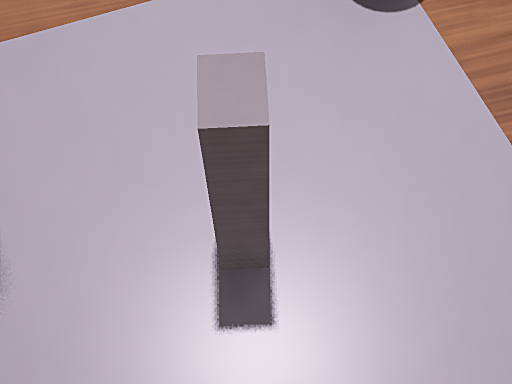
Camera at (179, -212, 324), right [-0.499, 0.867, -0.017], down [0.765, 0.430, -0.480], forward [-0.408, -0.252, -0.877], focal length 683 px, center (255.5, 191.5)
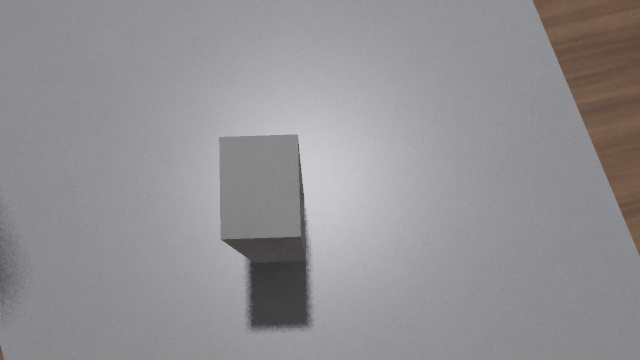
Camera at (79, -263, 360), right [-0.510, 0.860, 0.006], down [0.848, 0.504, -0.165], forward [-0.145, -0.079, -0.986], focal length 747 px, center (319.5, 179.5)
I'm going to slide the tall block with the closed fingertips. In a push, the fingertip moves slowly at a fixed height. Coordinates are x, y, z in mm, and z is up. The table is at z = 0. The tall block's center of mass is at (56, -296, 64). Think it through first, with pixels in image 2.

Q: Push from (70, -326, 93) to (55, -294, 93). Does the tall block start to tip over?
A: Center of mass: (271, 211)
Path: (176, 191) to (274, 202)
The push is 93 mm up, and the edge of the base is 13 mm past the center of mass.
Tipping takes table friction over about 0.1, and most tables have more.
Answer: Yes.
